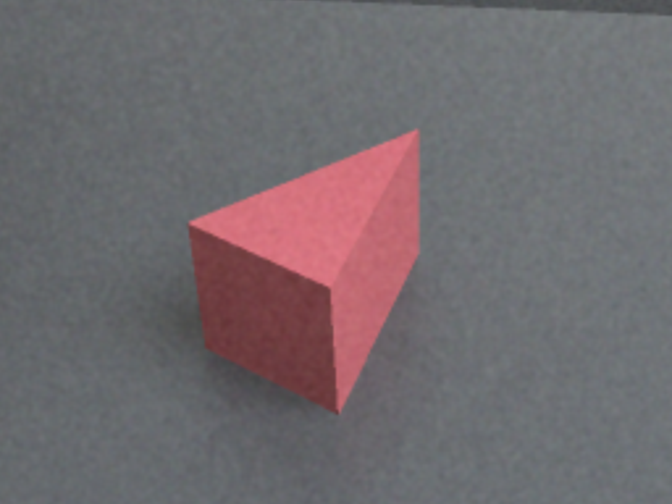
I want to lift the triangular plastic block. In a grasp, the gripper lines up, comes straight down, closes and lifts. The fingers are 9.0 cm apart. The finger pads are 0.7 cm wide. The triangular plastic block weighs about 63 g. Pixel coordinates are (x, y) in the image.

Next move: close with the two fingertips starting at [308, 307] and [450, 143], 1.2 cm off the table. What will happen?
A finger hits the triangular plastic block on the way in.
